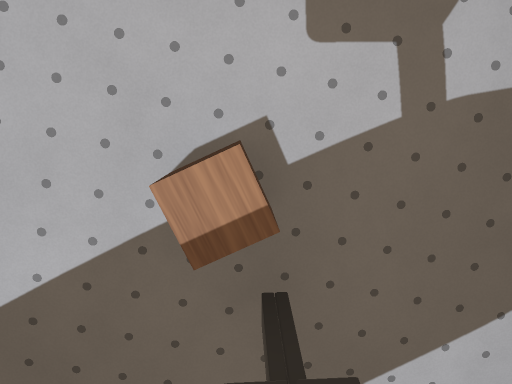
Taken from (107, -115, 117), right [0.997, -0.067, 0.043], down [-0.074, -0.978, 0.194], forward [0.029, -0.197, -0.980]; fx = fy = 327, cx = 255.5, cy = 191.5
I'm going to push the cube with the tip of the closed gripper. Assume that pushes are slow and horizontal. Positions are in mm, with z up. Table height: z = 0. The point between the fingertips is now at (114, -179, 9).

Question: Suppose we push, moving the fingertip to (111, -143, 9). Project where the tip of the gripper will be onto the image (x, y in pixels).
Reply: (258, 212)

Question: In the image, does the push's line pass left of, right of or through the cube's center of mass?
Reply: Right of it

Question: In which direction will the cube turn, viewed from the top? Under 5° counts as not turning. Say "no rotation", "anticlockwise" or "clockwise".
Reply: anticlockwise
